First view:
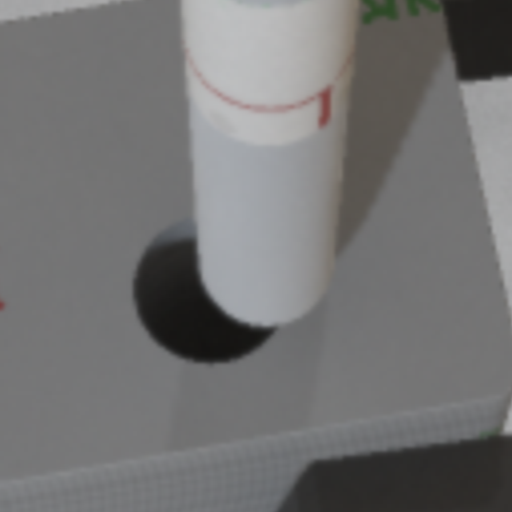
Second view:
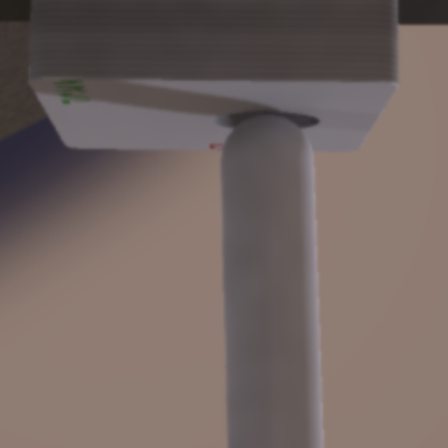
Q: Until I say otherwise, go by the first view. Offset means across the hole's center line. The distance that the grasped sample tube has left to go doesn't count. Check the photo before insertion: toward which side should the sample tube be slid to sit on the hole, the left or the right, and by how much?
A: The left, 4 mm

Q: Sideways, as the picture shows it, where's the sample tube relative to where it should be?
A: Too far right

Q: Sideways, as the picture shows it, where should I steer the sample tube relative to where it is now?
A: Further left

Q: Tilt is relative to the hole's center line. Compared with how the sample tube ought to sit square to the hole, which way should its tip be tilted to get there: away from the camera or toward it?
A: Toward it

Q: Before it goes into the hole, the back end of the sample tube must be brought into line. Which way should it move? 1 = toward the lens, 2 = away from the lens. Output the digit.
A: 2

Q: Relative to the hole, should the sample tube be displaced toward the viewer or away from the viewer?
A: Toward the viewer
